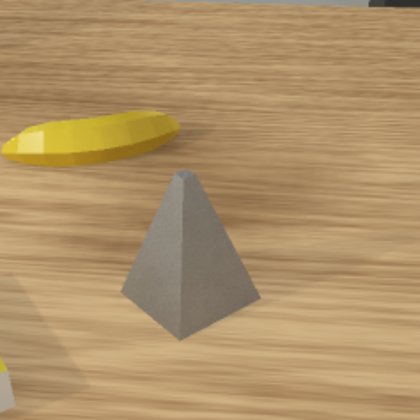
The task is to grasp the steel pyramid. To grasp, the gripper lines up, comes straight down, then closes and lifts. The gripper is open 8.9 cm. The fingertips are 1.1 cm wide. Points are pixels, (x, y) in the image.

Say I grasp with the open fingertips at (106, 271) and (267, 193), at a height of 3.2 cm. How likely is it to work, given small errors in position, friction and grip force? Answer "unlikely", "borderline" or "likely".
likely
